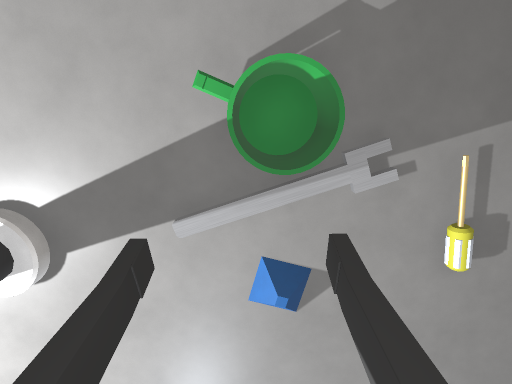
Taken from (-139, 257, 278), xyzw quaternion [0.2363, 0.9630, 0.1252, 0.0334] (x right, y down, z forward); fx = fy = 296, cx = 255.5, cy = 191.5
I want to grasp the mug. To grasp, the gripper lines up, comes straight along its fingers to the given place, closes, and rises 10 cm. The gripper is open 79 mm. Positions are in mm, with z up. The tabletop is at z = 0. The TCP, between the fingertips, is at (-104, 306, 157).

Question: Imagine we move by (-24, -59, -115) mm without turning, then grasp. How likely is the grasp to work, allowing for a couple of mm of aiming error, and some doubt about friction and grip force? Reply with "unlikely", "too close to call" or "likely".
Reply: likely

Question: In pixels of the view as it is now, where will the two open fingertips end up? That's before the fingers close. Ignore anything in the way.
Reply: (187, 109) and (290, 106)
